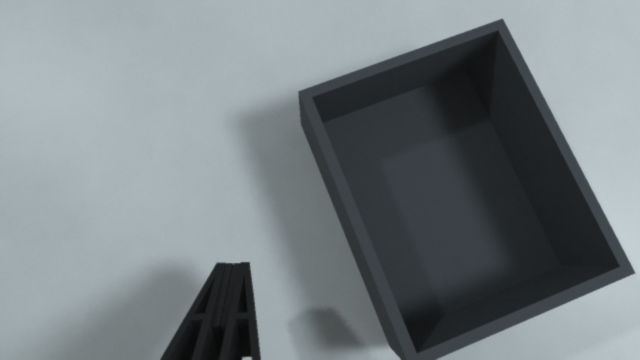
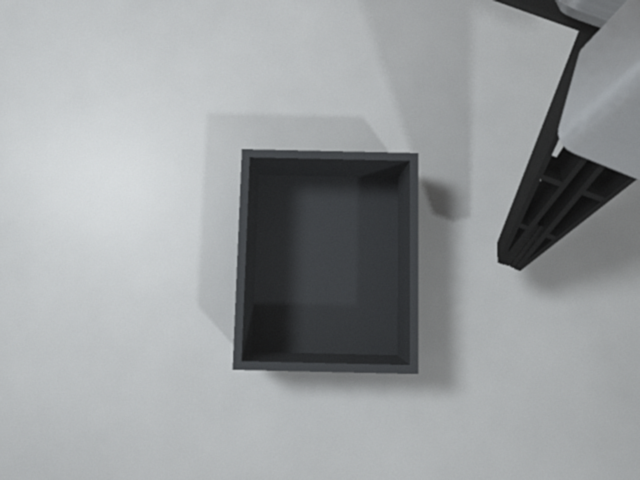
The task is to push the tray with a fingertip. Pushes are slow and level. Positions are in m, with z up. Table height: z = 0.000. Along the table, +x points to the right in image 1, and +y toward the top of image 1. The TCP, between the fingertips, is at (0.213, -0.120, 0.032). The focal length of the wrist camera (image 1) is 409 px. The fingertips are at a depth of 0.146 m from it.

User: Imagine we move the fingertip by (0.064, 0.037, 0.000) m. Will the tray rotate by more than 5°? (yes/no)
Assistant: yes

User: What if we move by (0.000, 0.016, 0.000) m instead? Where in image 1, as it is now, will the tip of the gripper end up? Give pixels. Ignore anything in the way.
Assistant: (237, 232)

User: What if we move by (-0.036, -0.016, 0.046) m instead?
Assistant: (46, 355)
